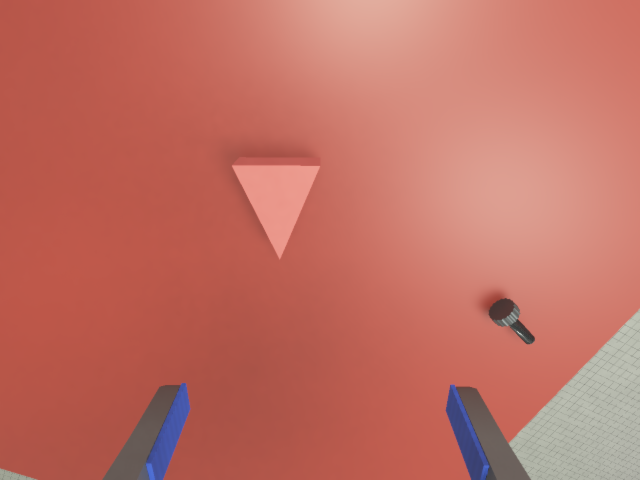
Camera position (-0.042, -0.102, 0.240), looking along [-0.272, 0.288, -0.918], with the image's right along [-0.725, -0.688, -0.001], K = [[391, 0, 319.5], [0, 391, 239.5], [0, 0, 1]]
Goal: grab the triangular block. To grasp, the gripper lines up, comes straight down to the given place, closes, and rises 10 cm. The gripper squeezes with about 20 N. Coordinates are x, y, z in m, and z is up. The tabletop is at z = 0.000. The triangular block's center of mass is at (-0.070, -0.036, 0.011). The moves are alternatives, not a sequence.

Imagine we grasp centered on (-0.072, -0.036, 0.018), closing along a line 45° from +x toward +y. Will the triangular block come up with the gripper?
Yes.

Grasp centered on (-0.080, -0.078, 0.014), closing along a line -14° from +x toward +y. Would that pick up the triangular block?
No.

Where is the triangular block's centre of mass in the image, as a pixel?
(279, 193)

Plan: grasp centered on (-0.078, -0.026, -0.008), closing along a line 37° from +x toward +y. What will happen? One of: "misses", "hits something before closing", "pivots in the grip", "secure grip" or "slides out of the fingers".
hits something before closing

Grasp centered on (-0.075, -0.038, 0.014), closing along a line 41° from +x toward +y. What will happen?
It's held firmly, and lifts cleanly.

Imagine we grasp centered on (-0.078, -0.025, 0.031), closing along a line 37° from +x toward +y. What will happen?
A finger catches its edge, and pushes it aside.
